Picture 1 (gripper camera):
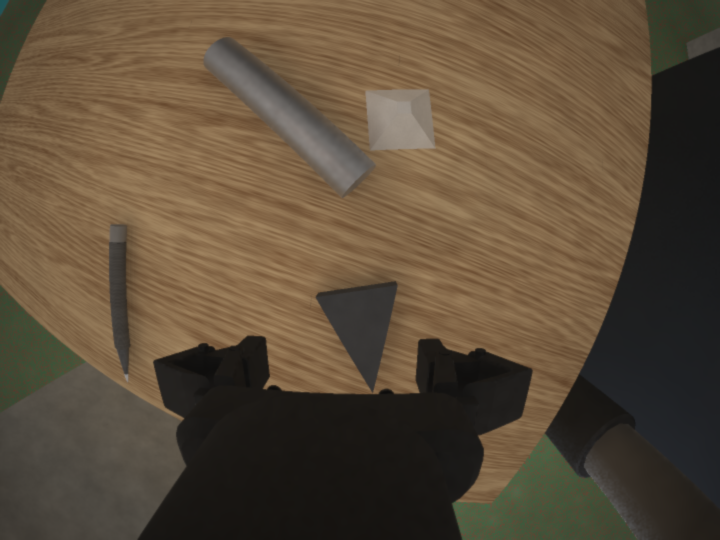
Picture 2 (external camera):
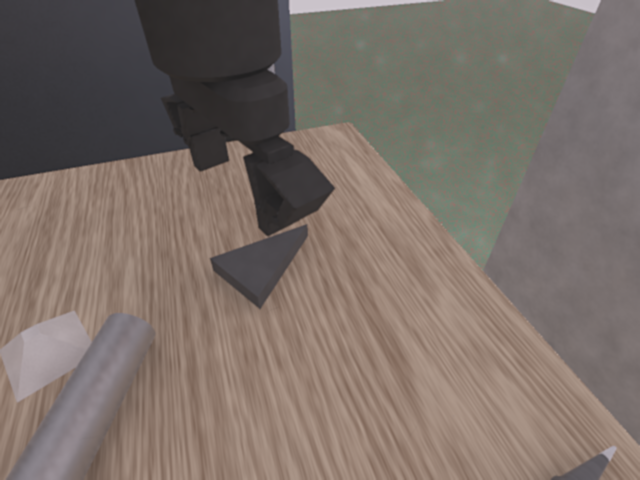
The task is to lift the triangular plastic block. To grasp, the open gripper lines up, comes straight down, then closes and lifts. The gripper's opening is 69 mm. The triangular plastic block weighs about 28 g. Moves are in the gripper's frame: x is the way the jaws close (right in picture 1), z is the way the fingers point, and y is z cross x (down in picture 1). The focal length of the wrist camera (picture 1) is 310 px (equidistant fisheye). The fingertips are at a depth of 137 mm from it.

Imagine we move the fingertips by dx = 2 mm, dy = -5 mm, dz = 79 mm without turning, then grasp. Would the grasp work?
Yes

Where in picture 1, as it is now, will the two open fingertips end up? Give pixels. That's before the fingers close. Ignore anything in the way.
[303, 304] and [402, 305]

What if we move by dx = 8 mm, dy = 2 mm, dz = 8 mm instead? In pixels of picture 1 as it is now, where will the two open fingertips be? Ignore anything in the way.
[289, 355] and [430, 356]

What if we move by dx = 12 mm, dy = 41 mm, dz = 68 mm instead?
[317, 371] and [415, 371]

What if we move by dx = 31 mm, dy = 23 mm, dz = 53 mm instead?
[342, 358] and [448, 356]

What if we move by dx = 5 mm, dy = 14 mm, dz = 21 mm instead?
[290, 365] and [418, 366]
